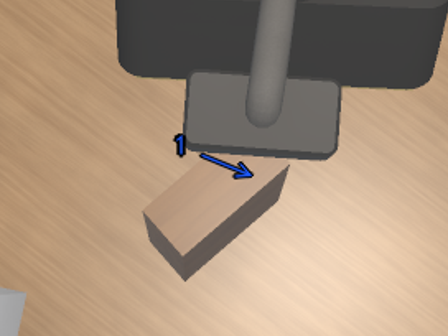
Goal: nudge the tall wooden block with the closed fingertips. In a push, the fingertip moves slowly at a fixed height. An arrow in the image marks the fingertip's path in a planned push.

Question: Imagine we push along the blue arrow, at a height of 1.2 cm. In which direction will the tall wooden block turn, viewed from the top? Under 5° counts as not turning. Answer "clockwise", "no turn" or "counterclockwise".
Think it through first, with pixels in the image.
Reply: The push goes from (201, 155) to (250, 175).
In the image, it goes mostly right.
The center of mass is at (215, 205). Projected to the push's height, it's at (214, 217).
The push's line passes above the center of mass.
Pushing right, above the center of mass, turns it clockwise.
Answer: clockwise
